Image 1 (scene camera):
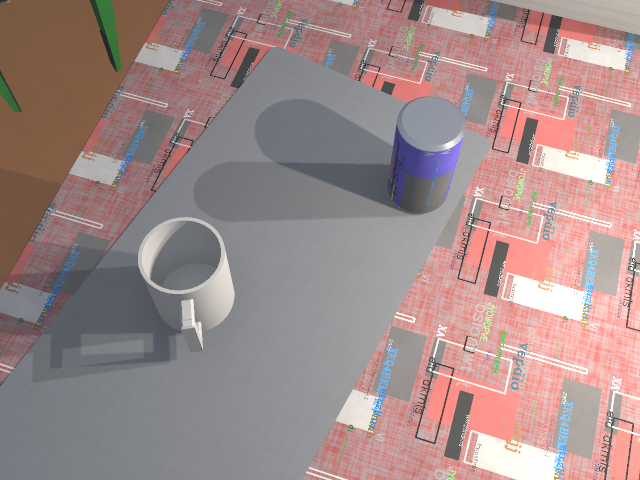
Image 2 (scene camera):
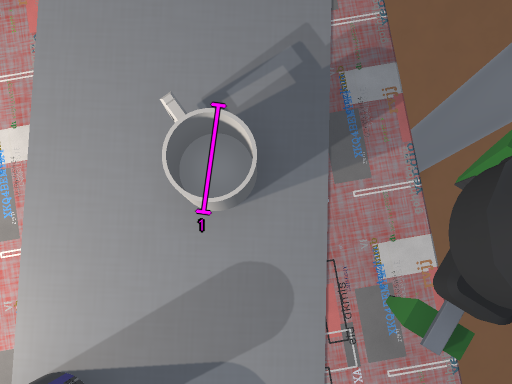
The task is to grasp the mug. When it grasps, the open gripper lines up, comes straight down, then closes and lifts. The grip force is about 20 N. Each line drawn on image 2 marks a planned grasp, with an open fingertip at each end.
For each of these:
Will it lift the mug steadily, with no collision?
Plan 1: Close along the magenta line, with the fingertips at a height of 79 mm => Yes.
